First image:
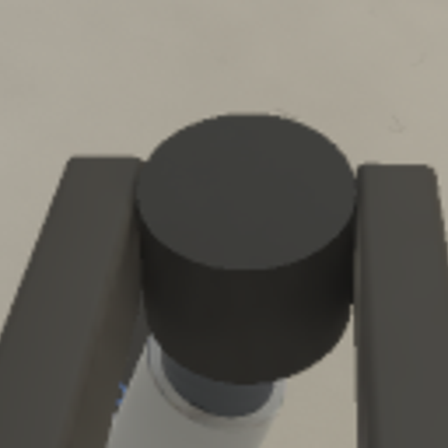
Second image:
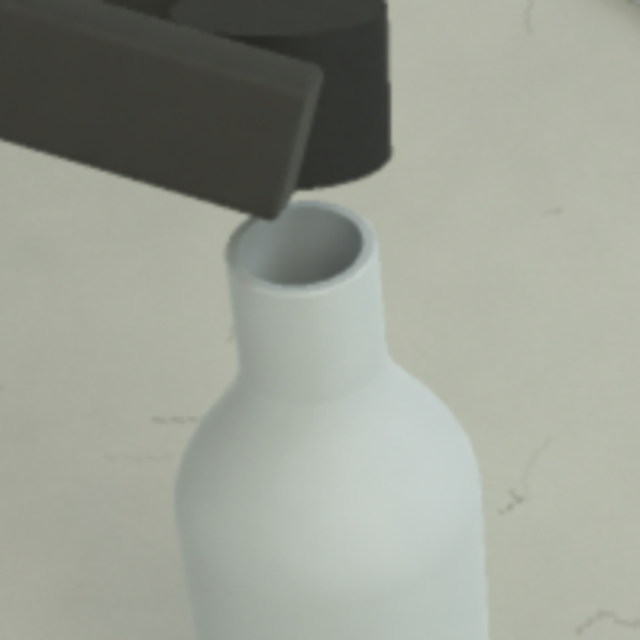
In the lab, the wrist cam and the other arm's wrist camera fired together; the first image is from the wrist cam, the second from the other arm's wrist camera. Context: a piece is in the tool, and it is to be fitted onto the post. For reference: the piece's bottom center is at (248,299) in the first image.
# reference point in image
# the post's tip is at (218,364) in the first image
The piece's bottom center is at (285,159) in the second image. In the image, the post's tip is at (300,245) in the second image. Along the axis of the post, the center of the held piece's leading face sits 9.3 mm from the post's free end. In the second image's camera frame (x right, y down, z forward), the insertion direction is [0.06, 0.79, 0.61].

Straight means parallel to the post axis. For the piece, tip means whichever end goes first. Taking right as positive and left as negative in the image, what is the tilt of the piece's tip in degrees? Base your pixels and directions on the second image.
-4°

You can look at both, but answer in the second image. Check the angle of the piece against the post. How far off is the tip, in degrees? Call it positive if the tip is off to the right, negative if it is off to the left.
-4°

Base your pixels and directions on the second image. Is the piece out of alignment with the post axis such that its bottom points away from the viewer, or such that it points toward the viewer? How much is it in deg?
19 degrees toward

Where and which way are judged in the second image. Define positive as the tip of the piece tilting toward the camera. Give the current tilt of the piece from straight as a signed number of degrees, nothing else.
19

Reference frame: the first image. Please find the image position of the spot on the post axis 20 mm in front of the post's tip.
(289,209)

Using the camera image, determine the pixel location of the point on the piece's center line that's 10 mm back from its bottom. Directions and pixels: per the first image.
(247,215)

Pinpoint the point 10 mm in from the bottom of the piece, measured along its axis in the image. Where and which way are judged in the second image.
(280,46)

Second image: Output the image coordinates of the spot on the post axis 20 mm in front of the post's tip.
(280,57)

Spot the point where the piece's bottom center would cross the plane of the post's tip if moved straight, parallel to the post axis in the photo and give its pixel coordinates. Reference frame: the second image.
(294,244)

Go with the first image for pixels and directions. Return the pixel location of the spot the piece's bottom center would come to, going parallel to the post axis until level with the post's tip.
(216,369)

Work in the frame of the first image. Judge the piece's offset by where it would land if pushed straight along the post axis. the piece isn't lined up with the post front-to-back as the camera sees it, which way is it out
forward, toward the camera

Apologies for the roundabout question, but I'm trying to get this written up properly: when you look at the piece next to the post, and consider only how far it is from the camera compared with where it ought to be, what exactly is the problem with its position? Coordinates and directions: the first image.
It's too close to the camera

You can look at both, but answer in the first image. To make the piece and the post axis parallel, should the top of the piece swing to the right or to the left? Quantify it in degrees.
18 degrees right

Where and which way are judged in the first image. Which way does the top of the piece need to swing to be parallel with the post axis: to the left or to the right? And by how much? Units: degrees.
18 degrees right
